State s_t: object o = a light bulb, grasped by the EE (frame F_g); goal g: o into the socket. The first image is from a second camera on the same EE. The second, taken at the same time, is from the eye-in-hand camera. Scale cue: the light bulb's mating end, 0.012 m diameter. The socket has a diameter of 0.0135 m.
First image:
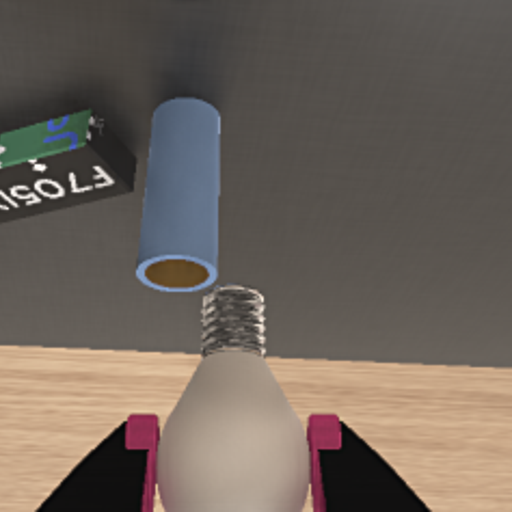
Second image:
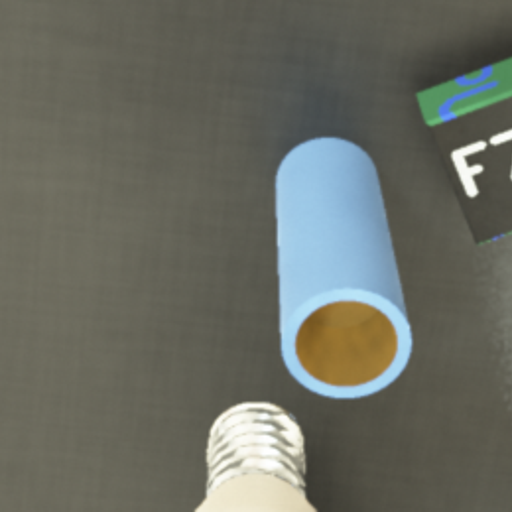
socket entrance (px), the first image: (176, 274)
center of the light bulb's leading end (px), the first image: (233, 296)
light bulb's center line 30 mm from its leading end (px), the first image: (233, 484)
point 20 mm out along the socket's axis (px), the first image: (170, 378)
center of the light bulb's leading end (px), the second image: (255, 437)
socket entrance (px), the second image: (346, 344)
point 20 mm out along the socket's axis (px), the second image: (360, 462)
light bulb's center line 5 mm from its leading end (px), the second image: (255, 468)
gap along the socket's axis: 8.0 mm
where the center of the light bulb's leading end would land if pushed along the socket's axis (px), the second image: (255, 392)
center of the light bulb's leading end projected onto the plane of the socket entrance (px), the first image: (233, 257)

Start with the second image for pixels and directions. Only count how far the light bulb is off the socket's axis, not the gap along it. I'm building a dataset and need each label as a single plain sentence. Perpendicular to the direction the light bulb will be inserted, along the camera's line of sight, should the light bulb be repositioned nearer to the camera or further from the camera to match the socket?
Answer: It should be repositioned nearer to the camera.

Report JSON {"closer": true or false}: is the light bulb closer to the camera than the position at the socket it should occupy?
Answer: {"closer": false}

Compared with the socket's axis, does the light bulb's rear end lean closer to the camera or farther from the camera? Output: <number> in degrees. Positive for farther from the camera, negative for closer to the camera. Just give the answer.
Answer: 0
